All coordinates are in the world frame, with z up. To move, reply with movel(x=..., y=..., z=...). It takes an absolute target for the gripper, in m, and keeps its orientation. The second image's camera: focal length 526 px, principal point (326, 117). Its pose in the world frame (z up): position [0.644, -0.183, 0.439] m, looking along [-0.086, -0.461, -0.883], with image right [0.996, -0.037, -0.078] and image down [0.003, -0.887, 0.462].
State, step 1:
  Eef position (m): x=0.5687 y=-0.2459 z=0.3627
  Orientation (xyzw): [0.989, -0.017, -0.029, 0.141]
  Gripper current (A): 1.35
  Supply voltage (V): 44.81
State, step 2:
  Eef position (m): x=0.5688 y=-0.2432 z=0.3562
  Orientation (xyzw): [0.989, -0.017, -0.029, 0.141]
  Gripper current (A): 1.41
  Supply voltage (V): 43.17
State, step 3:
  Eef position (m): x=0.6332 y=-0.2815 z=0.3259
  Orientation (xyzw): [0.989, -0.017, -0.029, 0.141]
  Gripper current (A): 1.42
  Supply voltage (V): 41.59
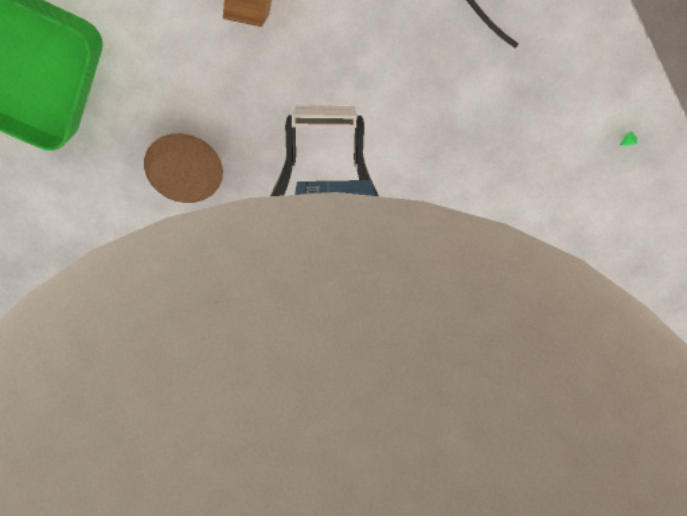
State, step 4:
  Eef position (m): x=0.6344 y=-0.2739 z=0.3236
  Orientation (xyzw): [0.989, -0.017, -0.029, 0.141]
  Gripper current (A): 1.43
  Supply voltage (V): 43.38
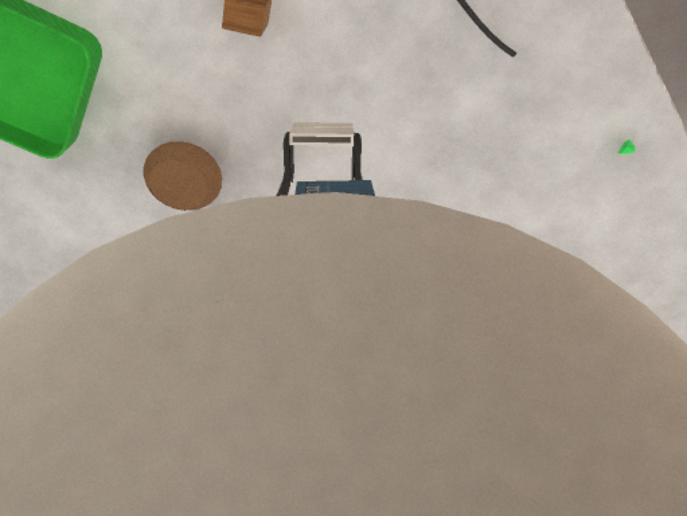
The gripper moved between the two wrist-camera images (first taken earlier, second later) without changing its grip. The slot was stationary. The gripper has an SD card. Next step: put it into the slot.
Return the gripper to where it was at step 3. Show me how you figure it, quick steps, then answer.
Now at x=0.6344 y=-0.2739 z=0.3236
Move by x=-0.0012 y=-0.0076 z=0.0023
x: 0.6344 - 0.0012 = 0.6332
y: -0.2739 - 0.0076 = -0.2815
z: 0.3236 + 0.0023 = 0.3259
Answer: movel(x=0.6332, y=-0.2815, z=0.3259)

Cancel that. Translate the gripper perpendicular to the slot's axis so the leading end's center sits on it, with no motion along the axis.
movel(x=0.6288, y=-0.2719, z=0.3234)

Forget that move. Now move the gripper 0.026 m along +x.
movel(x=0.6604, y=-0.2739, z=0.3236)

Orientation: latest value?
[0.989, -0.017, -0.029, 0.141]
